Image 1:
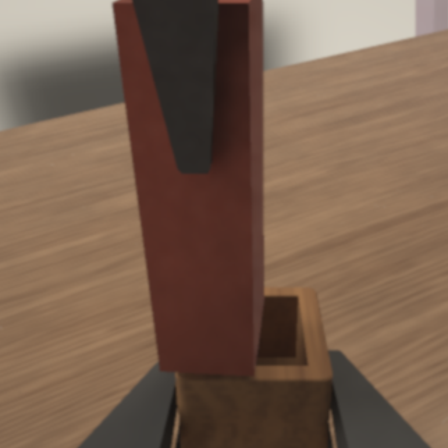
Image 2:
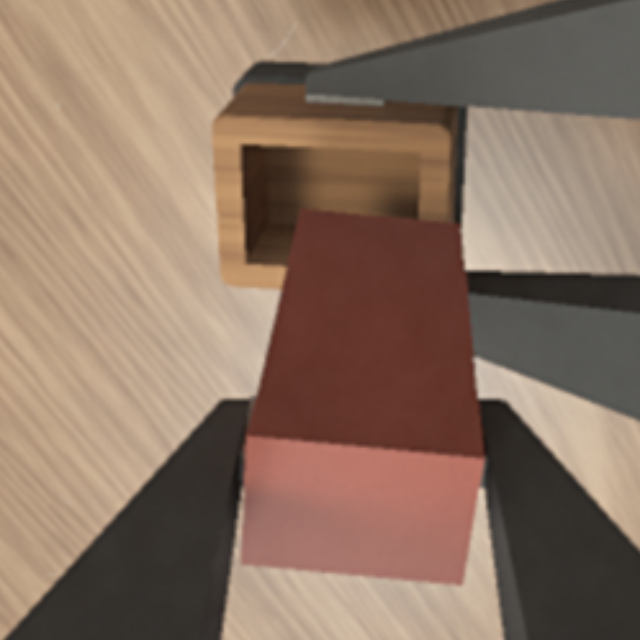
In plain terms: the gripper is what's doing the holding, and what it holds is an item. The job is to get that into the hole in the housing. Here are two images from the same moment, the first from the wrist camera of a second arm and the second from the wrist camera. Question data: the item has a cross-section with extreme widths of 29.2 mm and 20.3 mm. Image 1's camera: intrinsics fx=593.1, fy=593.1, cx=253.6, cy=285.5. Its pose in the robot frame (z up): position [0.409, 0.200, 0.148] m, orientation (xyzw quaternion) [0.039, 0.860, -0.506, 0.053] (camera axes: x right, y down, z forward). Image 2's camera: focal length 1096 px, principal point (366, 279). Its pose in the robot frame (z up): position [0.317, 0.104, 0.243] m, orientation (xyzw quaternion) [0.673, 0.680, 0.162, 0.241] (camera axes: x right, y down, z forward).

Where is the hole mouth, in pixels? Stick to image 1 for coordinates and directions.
(254, 327)
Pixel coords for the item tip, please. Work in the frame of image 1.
(216, 331)
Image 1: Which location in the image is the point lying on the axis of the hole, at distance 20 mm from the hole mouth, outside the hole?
(254, 254)
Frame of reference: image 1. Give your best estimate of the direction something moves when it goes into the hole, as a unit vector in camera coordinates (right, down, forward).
[0.00, 0.89, 0.46]
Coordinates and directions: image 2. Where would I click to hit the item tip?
(375, 266)
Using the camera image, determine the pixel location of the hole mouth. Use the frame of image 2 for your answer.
(330, 210)
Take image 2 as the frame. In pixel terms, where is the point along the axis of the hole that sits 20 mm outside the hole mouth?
(310, 254)
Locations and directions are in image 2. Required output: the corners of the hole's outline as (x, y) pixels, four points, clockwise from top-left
(239, 143), (420, 152), (417, 275), (245, 264)
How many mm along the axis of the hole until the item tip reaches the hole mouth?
4.3 mm
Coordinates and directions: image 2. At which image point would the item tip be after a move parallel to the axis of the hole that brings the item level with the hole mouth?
(378, 256)
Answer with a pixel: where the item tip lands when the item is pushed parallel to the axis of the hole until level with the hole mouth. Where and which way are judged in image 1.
(216, 347)
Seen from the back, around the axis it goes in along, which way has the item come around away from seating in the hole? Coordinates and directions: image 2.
Clockwise
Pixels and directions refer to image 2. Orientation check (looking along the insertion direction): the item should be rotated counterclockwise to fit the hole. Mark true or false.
True
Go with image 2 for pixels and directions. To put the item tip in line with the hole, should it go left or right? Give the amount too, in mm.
Left, 11.5 mm
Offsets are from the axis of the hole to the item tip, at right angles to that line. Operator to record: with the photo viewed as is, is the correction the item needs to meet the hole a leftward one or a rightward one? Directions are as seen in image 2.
Leftward
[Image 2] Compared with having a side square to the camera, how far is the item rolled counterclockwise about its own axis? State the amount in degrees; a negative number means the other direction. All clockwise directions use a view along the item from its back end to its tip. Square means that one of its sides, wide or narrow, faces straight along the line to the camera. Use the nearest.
-2
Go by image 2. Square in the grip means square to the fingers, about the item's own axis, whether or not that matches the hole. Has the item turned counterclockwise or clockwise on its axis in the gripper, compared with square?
Clockwise
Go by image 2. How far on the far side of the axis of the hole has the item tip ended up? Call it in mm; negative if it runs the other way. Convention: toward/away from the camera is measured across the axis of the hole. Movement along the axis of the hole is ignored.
5.4
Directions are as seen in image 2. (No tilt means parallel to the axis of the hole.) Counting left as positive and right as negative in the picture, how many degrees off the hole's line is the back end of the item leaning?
-6°
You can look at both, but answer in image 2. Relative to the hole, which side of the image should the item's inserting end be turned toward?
Right
